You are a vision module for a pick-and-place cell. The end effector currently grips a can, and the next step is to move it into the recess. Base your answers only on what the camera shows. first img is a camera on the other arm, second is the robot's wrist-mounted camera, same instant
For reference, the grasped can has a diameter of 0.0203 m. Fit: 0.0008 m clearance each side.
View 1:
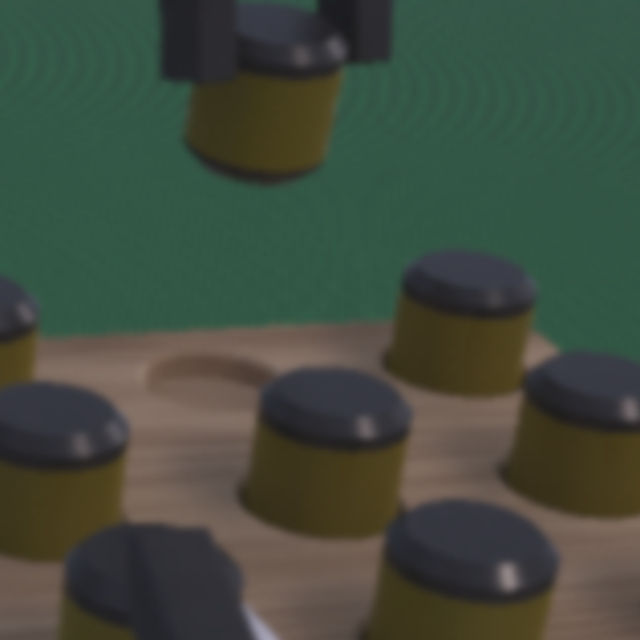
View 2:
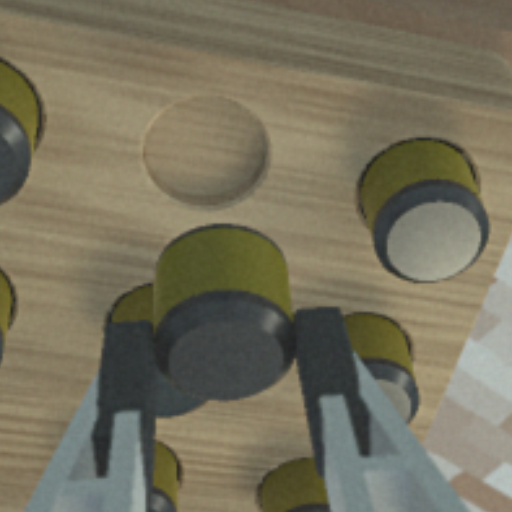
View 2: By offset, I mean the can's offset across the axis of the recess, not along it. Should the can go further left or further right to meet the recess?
left

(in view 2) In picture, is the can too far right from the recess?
Yes

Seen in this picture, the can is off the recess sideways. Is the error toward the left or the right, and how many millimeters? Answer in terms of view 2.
Toward the right, 1 mm

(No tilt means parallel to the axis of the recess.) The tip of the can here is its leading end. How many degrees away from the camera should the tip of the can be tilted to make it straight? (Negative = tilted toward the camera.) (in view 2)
6°
